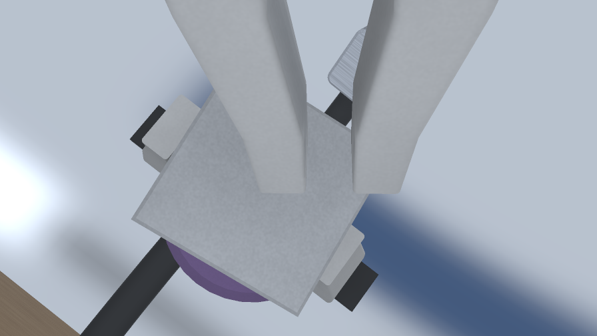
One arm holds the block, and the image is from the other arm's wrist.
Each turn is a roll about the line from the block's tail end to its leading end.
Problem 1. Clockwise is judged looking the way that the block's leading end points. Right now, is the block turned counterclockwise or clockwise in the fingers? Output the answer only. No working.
Clockwise

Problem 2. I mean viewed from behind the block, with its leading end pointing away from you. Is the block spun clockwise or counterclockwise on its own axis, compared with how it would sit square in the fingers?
Clockwise

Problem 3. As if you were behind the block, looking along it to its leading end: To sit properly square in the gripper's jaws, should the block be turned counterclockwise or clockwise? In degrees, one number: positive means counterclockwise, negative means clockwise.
6.7

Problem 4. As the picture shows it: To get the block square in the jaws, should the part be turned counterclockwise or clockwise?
Clockwise
